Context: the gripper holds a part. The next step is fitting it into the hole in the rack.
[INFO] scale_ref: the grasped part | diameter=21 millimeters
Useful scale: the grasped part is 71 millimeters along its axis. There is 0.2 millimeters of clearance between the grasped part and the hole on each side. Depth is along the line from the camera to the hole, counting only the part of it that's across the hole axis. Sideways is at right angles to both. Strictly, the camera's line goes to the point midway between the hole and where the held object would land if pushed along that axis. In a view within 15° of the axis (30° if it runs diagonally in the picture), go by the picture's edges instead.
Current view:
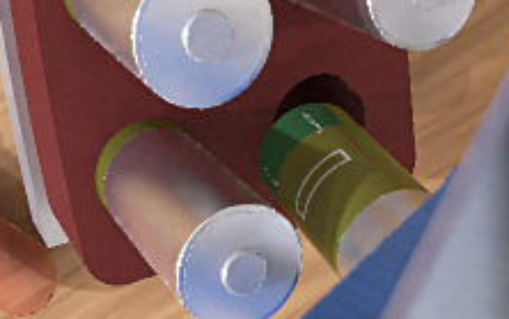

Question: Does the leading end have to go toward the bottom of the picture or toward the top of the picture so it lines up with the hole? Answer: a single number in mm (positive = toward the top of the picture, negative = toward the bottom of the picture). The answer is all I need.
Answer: 5.7
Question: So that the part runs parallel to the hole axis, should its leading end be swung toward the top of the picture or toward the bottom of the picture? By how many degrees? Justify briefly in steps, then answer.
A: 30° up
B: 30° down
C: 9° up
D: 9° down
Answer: Leading end at [307, 151]
20 mm back along its center line: [356, 205]
If it were straight, that would be at [361, 188]
The difference has a component of 17.3 px toward the bottom of the picture
At about 5.71 px/mm, that's 17.3 / 5.71 = 3.0 mm
Its tail end leans asin(3.0 / 20) = 9° that way, so its leading end points toward the top of the picture
Answer: D
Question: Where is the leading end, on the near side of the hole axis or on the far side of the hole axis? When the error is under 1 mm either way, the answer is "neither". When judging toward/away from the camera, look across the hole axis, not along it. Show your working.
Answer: Leading end at [307, 151], hole at [319, 125]
Gap along the axis ≈ 9.7 mm
Pushed straight in, it lands at [284, 136]
Its miss has a component of 23.5 px to the near side
Scale that way ≈ 4.22 px/mm
Offset = 23.5 / 4.22 = 5.6 mm
Answer: Near side
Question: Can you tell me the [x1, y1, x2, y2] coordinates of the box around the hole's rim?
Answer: [272, 74, 364, 175]
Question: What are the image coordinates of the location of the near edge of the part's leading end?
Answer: [269, 127]
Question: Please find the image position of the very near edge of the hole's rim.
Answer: [281, 99]
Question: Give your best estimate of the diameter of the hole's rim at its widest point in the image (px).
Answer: 105
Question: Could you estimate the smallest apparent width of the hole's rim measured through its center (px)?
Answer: 88
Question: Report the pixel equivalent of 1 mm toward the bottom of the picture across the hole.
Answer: 4.9
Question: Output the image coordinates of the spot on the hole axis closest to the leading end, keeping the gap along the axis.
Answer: [343, 140]
